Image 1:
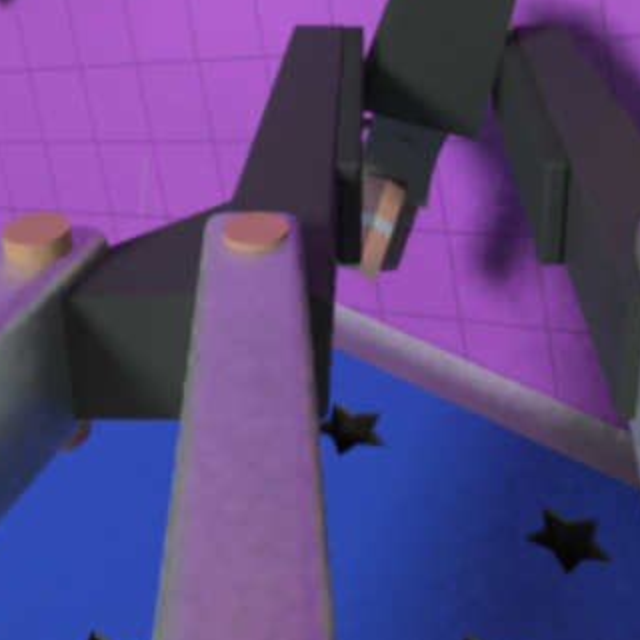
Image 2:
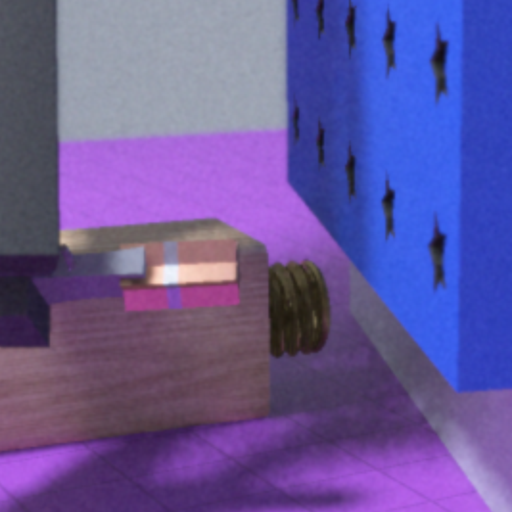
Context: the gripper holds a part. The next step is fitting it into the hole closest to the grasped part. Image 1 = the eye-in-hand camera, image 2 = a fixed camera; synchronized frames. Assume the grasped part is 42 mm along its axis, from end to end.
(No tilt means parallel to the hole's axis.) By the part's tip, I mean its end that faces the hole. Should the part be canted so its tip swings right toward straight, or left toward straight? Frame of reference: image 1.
Right

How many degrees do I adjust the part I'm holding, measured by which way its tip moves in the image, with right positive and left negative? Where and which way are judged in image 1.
10°

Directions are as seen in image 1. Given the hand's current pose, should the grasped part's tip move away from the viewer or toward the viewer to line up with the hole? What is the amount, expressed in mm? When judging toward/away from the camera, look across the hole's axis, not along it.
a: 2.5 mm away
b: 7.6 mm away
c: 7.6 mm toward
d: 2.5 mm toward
c

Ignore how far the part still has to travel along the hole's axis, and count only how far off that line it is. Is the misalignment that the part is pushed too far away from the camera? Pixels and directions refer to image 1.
Yes

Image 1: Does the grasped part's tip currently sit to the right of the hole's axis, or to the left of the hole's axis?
left

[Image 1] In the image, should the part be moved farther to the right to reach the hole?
Yes

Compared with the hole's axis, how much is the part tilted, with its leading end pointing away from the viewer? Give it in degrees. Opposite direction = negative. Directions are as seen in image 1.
2

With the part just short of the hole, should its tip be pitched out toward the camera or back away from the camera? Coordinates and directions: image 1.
Out toward the camera
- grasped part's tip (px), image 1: [363, 262]
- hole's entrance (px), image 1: [349, 428]
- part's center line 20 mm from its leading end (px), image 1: [407, 129]
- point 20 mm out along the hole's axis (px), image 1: [366, 295]
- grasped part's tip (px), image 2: [238, 268]
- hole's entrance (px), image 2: [388, 208]
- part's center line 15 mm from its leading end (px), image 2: [115, 275]
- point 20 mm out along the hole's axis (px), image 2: [234, 213]
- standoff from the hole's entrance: 20.0 mm
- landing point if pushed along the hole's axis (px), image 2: [394, 262]
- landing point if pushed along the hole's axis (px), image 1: [347, 390]

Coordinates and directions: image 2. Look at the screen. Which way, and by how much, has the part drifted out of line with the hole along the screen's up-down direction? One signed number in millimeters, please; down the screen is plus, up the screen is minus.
+7.0 mm

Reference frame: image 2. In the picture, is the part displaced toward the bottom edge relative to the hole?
Yes

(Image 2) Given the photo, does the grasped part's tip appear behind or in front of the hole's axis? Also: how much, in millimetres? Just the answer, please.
3.0 mm in front
